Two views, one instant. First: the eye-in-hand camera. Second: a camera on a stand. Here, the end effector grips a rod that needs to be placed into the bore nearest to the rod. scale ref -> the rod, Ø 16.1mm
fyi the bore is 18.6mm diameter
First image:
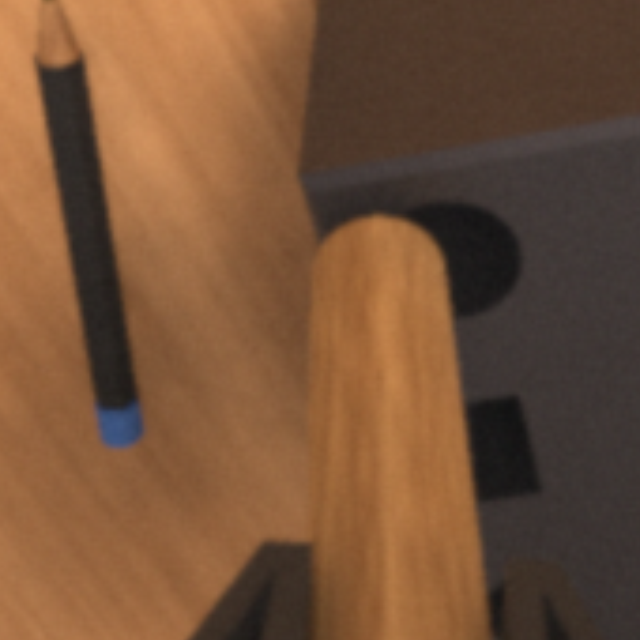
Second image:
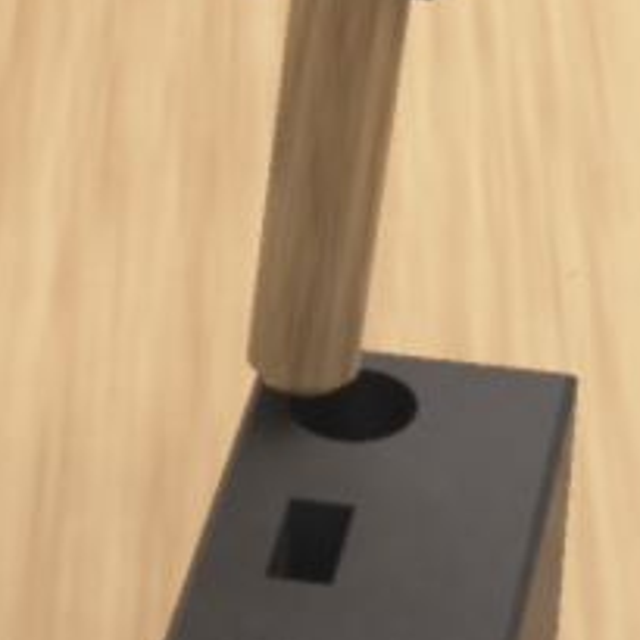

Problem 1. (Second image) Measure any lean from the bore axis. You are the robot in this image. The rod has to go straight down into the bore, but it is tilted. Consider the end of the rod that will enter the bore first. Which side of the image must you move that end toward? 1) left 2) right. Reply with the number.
2
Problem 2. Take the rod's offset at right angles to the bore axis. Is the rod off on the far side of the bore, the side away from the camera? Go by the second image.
Yes
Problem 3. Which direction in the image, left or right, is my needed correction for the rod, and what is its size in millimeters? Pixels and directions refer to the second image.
Right, 7.6 mm
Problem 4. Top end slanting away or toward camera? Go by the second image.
away
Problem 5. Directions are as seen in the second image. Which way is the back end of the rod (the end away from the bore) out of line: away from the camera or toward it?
Away from the camera
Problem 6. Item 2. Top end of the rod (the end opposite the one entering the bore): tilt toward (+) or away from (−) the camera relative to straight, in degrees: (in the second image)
-6.2°
